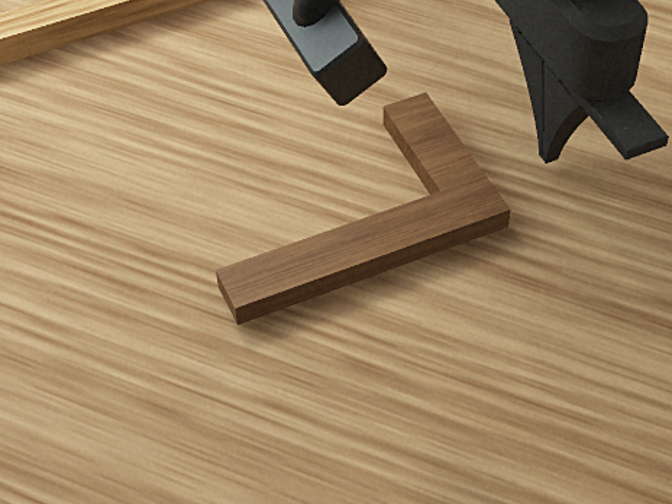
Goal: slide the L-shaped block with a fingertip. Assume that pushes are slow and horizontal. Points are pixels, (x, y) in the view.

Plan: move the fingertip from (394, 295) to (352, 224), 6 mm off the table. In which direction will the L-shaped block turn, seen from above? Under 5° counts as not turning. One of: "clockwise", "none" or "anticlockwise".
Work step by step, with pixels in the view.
In the view, it goes mostly up.
The center of mass is at (388, 215).
The push's line passes left of the center of mass.
Pushing up, left of the center of mass, turns it clockwise.
Answer: clockwise
